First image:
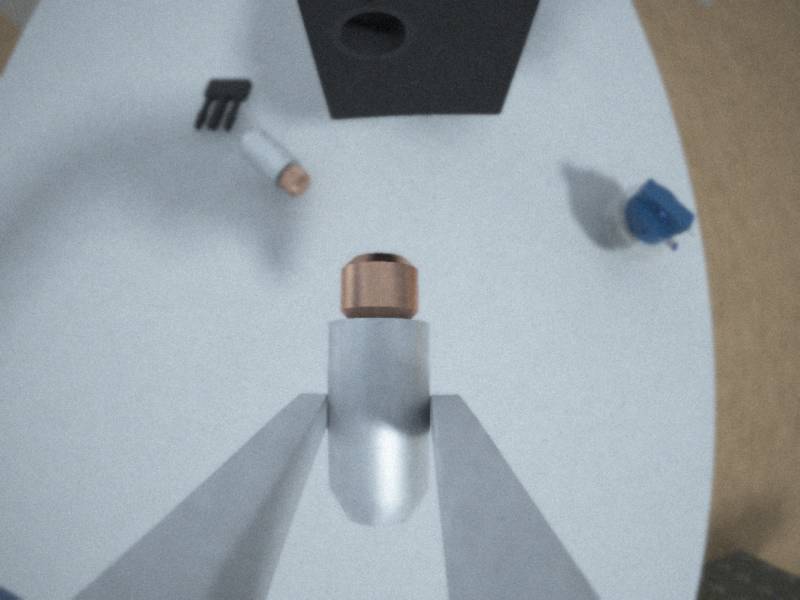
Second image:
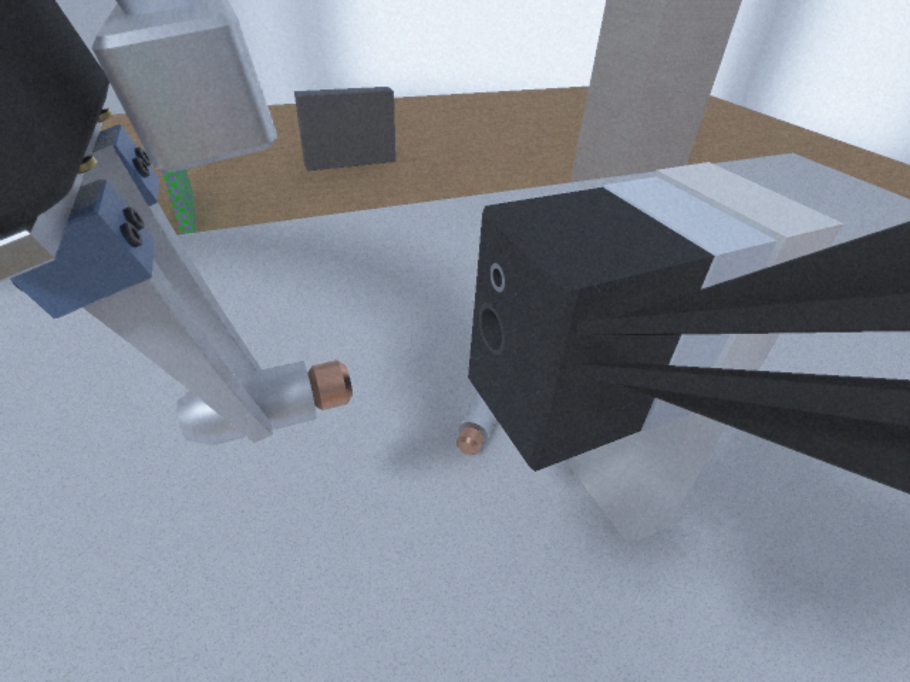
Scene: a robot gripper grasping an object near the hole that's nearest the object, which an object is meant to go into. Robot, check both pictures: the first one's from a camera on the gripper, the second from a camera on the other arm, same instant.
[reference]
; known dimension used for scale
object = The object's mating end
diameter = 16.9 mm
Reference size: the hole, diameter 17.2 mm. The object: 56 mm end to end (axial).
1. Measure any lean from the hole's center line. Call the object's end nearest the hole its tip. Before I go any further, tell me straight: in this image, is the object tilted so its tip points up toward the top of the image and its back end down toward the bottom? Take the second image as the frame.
No
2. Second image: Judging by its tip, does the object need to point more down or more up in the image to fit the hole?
up
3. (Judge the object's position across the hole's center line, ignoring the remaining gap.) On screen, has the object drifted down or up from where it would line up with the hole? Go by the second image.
Down
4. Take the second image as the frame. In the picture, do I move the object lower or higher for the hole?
Move it higher in the picture.
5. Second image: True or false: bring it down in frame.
False
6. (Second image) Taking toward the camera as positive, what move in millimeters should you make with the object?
5 mm
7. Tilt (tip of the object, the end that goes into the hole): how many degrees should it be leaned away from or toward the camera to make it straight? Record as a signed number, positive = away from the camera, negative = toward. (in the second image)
1.9°
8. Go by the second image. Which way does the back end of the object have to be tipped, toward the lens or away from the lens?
Toward the lens
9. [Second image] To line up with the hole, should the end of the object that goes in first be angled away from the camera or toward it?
away
